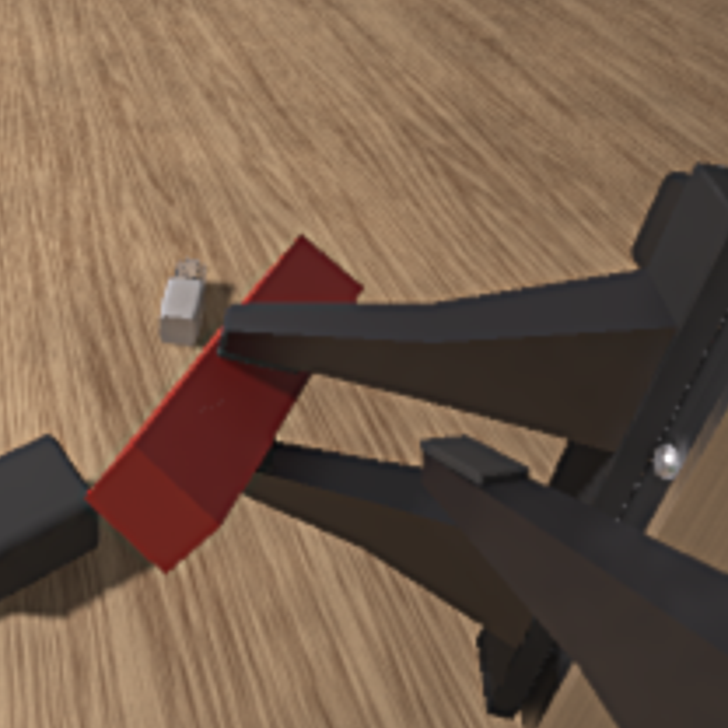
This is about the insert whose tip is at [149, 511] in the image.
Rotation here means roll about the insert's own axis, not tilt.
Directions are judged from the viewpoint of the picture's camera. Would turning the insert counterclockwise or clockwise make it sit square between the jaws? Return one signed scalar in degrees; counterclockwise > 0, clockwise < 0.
24

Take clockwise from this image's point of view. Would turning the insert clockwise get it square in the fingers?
no

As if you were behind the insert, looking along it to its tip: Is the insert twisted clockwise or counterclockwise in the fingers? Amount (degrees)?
24° counterclockwise

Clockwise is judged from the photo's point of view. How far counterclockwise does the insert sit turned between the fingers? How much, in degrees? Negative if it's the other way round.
-24
